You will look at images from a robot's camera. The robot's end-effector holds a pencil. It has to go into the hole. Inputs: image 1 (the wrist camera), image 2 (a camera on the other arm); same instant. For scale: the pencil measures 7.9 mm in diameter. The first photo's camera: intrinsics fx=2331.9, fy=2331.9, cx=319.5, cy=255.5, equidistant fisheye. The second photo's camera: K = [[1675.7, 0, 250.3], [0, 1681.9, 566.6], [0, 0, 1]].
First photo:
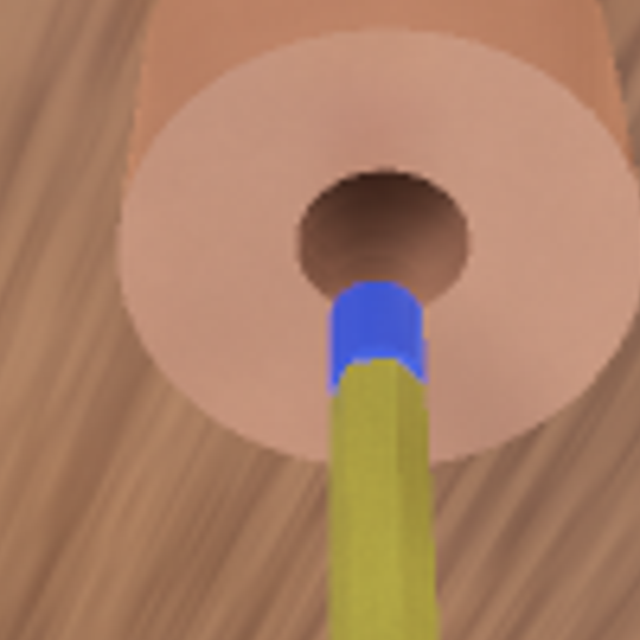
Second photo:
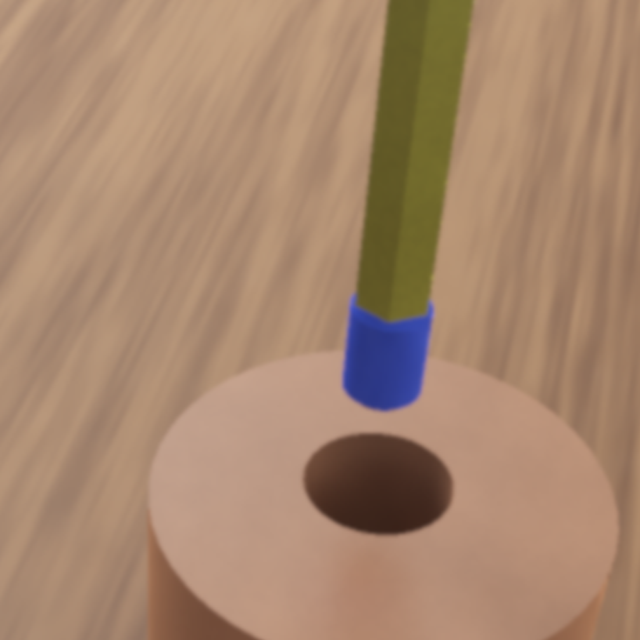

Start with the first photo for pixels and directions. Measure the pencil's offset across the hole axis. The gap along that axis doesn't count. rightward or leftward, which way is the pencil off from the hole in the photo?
leftward
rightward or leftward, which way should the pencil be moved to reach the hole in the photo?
rightward
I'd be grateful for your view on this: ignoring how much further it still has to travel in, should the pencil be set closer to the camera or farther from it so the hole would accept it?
farther
